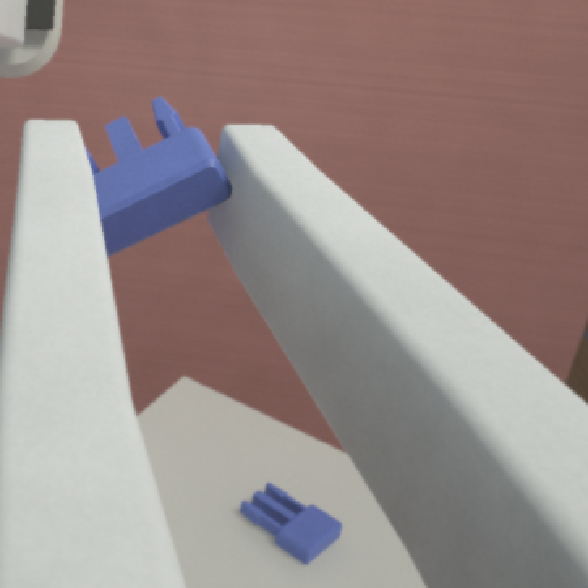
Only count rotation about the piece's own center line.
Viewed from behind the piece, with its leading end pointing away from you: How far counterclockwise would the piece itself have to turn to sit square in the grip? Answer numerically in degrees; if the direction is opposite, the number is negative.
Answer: -31.5
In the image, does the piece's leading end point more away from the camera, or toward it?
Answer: Away
